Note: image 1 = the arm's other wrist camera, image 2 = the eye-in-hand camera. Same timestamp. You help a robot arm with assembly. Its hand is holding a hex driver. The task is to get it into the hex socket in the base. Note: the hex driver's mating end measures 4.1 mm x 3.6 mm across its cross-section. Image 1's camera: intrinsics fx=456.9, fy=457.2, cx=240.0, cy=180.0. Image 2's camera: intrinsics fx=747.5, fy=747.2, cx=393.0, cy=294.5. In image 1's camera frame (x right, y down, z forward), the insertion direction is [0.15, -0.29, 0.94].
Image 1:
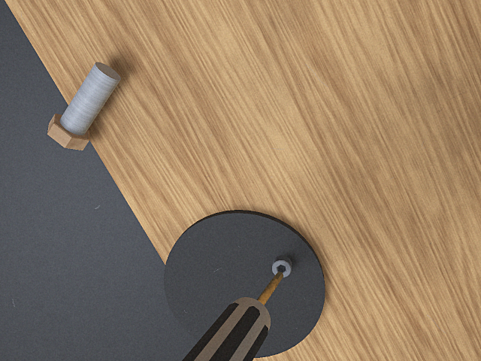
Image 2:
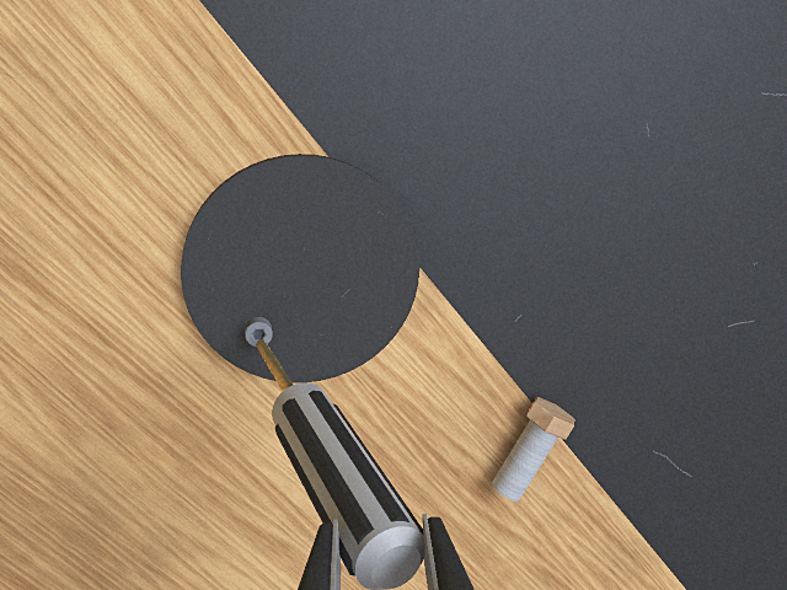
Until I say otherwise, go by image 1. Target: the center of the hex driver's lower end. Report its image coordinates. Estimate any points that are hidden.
(280, 274)

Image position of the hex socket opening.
(281, 269)

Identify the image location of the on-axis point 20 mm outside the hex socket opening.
(278, 288)

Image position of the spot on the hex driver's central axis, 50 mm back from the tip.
(248, 319)

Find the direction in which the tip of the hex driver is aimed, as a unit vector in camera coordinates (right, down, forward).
[0.34, -0.18, 0.92]

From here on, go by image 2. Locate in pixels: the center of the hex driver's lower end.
(260, 343)

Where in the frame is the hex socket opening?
(258, 335)

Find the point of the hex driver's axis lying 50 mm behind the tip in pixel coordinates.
(301, 410)

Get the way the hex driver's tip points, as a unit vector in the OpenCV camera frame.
[-0.41, -0.37, 0.84]

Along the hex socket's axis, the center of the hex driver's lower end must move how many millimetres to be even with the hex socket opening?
7 mm

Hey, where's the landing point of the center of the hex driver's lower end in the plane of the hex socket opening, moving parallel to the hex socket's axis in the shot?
(260, 336)

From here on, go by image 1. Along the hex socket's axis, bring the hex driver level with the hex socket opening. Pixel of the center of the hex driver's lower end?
(280, 268)

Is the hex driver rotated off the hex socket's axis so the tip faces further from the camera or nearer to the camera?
further

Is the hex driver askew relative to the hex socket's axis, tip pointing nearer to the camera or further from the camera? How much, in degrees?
further, 5°

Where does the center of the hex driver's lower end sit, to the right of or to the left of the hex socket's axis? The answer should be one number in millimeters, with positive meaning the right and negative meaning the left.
0

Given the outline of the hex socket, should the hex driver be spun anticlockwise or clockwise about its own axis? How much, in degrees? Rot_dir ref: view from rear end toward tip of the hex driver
Hard to tell from this view: probably between 35° clockwise and 6° clockwise. A closer look or another angle would help.

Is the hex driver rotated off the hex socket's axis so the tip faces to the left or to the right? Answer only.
right

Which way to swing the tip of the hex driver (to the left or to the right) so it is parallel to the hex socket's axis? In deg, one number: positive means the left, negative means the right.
+12

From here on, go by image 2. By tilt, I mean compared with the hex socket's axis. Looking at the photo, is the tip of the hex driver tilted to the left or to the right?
To the left.

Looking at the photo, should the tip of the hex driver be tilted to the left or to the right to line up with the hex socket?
To the right.
